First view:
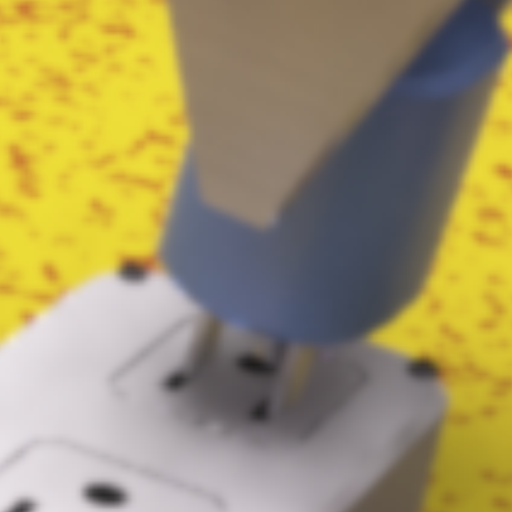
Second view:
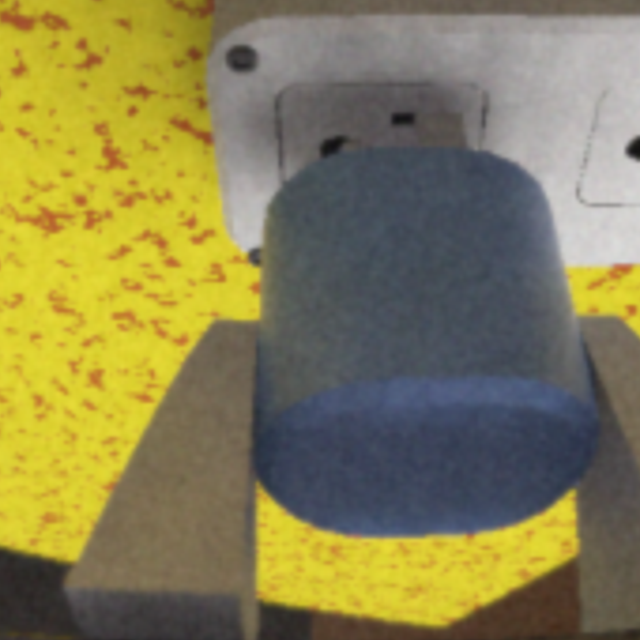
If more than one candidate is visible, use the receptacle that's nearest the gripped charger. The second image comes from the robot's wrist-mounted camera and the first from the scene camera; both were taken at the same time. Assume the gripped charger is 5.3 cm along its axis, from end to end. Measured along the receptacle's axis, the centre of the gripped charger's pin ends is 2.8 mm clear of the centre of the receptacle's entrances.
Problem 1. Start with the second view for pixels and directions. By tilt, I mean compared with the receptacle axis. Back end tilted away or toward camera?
toward
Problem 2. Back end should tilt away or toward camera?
away
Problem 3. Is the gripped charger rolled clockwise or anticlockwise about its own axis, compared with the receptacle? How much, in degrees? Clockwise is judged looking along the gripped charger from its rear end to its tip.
clockwise, 1.5°
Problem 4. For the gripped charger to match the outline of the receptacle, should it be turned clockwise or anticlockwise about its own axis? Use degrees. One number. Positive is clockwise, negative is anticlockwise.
-1.5
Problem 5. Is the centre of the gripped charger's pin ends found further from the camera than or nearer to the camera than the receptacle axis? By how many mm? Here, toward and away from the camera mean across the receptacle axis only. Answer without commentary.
nearer, 3 mm
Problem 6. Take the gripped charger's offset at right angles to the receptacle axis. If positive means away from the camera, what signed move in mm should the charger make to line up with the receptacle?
+3 mm
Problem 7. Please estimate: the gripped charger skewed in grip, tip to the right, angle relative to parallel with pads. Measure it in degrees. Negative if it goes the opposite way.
0.0
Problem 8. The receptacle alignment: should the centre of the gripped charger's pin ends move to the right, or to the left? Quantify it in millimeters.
left, 3 mm
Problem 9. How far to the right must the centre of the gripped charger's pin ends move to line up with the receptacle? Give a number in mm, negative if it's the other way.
-3
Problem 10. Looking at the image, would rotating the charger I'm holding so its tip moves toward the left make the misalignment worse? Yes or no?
Yes
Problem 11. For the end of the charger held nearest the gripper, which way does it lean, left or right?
right
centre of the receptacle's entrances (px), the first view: [238, 379]
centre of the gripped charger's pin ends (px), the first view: [255, 374]
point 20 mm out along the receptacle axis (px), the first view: [265, 244]
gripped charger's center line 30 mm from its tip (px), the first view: [320, 177]
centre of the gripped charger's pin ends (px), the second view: [398, 150]
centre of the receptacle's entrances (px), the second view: [380, 149]
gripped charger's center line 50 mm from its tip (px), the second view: [427, 454]
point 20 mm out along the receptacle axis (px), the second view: [384, 261]
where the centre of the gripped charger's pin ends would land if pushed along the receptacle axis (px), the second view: [397, 135]
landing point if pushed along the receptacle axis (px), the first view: [252, 393]
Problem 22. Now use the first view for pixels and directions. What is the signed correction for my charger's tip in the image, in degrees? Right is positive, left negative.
5.5°
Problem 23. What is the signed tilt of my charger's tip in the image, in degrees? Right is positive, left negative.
-5.5°
